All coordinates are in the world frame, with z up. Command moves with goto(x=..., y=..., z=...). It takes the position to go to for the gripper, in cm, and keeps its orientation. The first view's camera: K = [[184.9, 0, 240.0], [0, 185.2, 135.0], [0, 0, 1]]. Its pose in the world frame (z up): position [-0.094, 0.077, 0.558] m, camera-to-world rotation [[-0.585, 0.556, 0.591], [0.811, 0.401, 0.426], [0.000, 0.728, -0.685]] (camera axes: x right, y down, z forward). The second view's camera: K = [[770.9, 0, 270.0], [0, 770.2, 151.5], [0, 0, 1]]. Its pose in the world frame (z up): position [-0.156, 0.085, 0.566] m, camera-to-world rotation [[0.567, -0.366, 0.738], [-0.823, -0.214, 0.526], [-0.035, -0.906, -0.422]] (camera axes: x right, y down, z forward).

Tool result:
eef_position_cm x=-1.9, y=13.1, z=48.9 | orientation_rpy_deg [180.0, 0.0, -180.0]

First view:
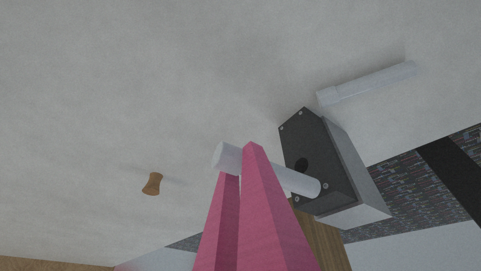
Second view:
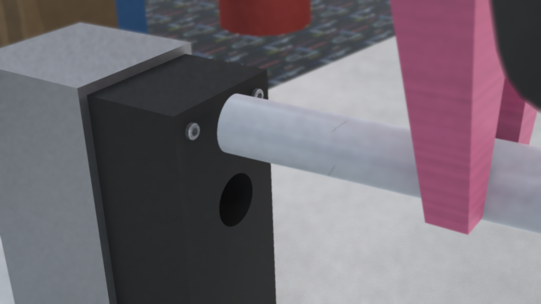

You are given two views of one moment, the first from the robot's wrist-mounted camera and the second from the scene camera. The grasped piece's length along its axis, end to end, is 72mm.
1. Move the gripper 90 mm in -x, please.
goto(x=-10.9, y=13.1, z=48.9)

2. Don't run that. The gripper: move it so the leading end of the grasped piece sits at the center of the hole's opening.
goto(x=-1.0, y=13.9, z=46.2)
